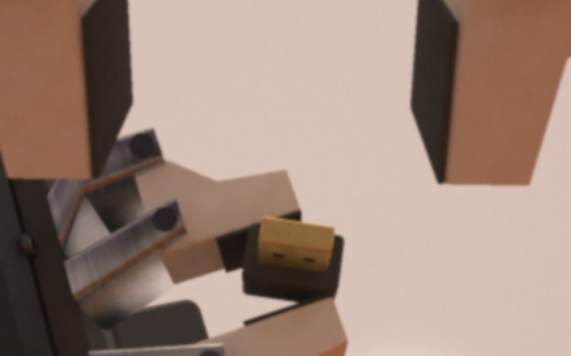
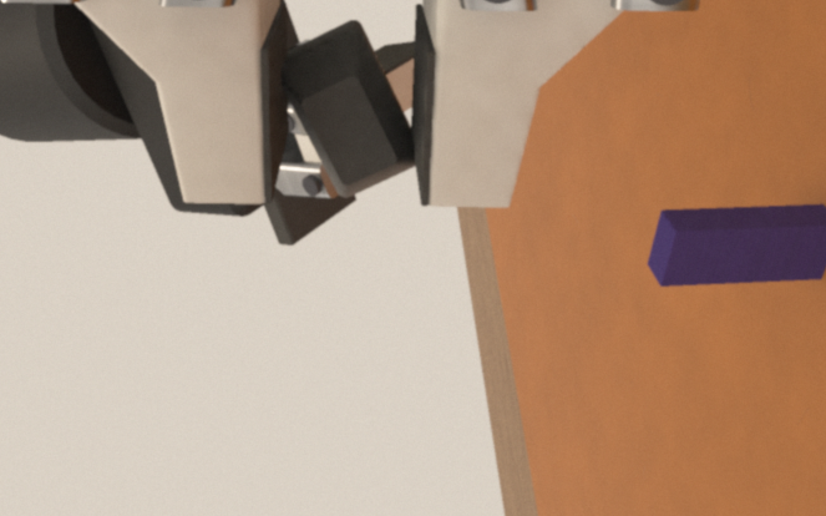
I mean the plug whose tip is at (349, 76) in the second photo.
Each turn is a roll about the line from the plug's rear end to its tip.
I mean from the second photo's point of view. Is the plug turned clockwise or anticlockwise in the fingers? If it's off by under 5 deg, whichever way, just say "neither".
Anticlockwise
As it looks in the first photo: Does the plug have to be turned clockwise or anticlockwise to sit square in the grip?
Anticlockwise
